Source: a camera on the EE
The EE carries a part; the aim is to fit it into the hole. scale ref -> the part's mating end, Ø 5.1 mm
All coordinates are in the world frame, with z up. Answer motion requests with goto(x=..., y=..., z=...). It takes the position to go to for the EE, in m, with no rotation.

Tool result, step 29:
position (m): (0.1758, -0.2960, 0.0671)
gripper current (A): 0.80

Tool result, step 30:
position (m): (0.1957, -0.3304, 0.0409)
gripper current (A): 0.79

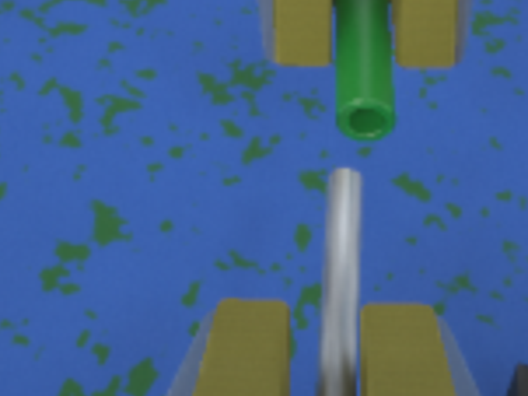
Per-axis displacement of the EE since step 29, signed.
(0.0199, -0.0344, -0.0262)
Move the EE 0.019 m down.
goto(x=0.1957, y=-0.3304, z=0.0219)
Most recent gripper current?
0.79 A
